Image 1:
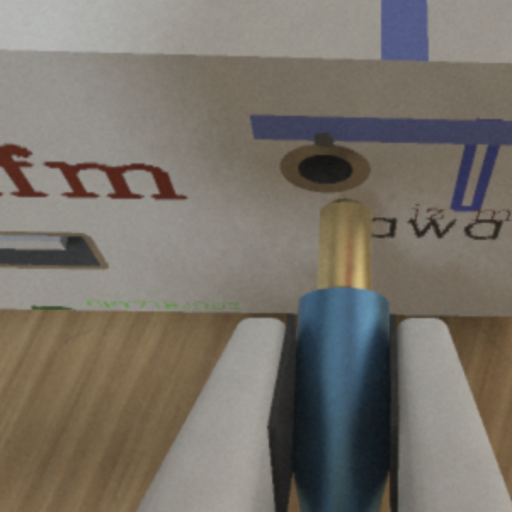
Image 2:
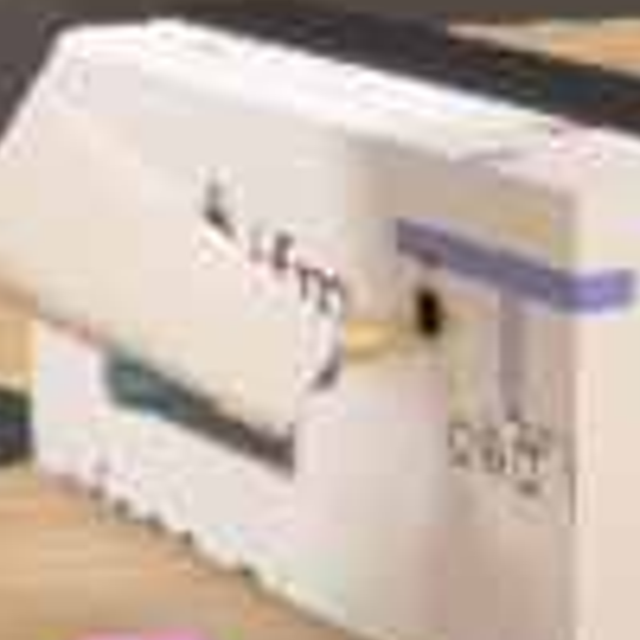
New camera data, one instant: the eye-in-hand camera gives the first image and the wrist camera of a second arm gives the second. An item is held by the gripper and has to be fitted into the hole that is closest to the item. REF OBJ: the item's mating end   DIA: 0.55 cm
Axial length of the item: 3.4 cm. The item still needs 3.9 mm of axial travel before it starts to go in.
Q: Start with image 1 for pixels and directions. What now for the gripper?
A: Shift the item 2.3 mm to the left and 1.0 mm nearer to the camera. Then guide it straight in.

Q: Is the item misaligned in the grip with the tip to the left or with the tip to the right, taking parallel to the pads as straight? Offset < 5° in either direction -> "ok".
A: ok
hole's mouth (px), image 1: (325, 169)
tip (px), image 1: (345, 207)
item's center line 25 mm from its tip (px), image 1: (341, 443)
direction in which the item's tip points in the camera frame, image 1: [0.00, -0.93, 0.36]
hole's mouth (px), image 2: (429, 312)
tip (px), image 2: (408, 331)
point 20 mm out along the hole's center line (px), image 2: (264, 336)
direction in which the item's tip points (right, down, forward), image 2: [0.85, -0.12, 0.52]
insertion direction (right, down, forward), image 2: [0.85, -0.10, 0.52]
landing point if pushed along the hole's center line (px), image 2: (440, 326)
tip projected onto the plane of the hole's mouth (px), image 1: (346, 175)
